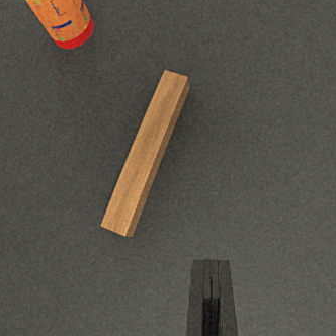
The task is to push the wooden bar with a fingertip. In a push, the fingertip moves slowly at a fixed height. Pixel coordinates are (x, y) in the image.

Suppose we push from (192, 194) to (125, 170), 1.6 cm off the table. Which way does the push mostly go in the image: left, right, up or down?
left

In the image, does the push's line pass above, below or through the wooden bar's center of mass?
Below it

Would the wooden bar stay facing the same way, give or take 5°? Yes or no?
No
